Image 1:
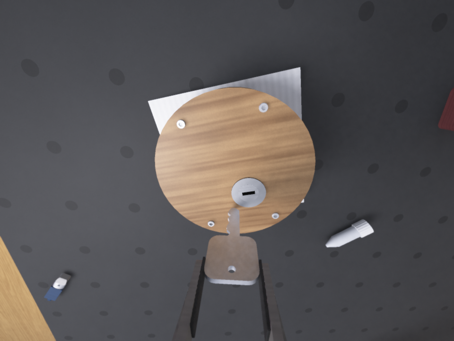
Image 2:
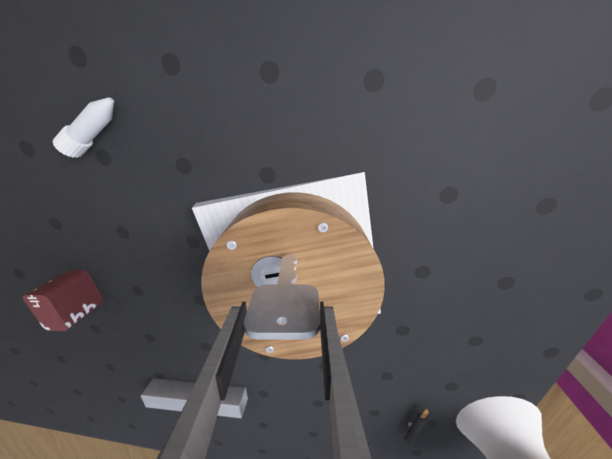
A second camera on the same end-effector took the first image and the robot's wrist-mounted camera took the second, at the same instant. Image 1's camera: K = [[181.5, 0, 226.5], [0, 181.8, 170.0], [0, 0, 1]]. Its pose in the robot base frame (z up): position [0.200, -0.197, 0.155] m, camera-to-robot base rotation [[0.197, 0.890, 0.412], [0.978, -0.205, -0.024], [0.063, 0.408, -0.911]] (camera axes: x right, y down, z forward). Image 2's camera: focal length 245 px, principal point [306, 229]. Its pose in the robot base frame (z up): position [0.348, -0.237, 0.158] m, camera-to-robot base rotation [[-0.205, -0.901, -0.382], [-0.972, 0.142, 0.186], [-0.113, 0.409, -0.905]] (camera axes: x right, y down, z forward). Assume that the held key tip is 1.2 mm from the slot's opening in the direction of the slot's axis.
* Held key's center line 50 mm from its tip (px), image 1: [231, 269]
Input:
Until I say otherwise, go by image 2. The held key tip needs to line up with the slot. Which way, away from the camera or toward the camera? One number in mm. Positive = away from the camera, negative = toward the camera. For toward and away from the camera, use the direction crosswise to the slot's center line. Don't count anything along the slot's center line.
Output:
15.4
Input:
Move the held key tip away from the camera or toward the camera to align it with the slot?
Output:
Away
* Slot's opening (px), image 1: [248, 193]
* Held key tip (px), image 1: [233, 208]
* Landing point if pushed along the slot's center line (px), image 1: [233, 207]
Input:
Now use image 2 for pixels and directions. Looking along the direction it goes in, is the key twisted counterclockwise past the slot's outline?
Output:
No.
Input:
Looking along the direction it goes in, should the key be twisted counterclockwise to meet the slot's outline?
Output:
Yes.
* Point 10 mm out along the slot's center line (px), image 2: [270, 285]
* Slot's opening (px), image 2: [272, 275]
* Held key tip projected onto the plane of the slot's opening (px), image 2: [290, 255]
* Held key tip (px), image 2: [290, 256]
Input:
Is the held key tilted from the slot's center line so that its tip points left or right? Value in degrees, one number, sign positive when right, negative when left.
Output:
0
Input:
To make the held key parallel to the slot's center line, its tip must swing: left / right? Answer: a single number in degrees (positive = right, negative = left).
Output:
0
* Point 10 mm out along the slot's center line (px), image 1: [249, 201]
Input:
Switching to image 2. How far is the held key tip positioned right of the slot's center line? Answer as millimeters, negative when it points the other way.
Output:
8.0
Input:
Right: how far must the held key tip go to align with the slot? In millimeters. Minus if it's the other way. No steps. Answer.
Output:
-8.0
